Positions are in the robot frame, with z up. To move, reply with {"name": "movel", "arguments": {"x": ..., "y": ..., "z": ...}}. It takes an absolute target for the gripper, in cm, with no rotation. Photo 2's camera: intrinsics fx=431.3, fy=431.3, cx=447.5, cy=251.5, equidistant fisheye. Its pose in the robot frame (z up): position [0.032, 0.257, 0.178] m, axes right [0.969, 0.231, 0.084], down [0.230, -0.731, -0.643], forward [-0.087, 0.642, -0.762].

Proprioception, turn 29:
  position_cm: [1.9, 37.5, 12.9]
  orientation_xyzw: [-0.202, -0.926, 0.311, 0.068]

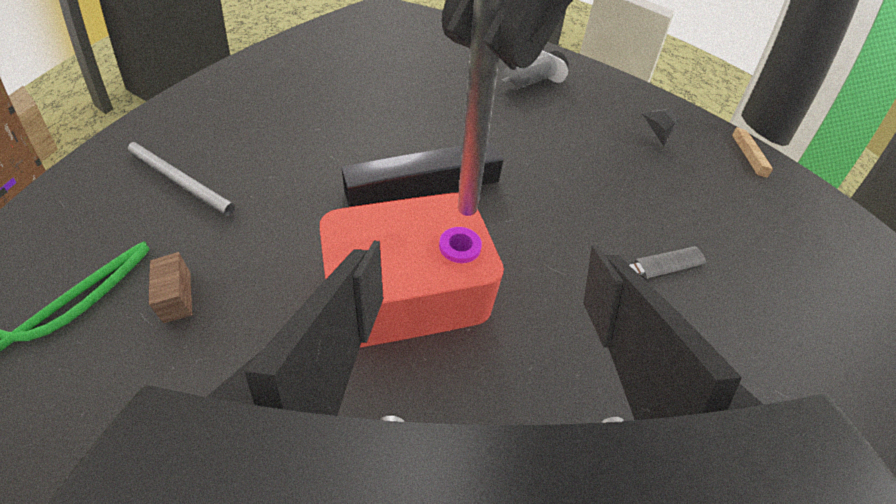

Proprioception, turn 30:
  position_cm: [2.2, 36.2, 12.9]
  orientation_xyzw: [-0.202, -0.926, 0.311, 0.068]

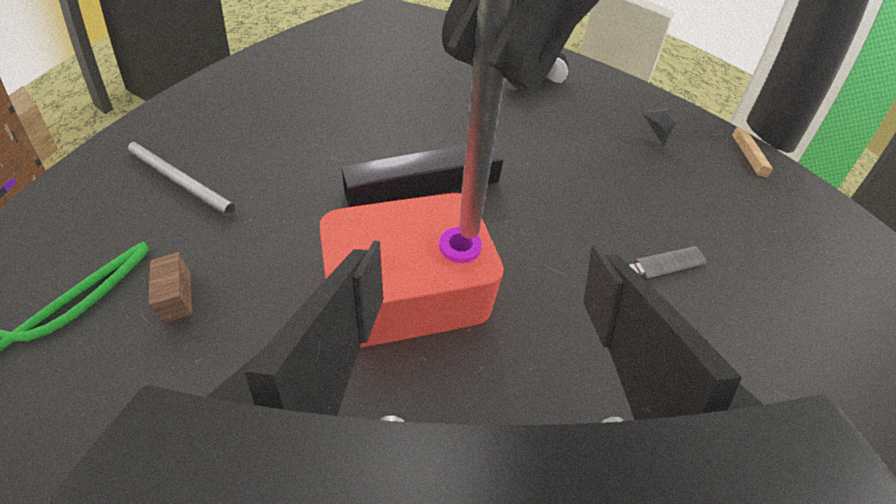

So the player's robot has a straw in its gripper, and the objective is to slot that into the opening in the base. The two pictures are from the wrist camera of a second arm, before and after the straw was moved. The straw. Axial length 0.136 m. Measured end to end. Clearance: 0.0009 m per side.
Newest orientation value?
[-0.202, -0.926, 0.311, 0.068]
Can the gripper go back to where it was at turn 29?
{"name": "movel", "arguments": {"x": 1.9, "y": 37.5, "z": 12.9}}
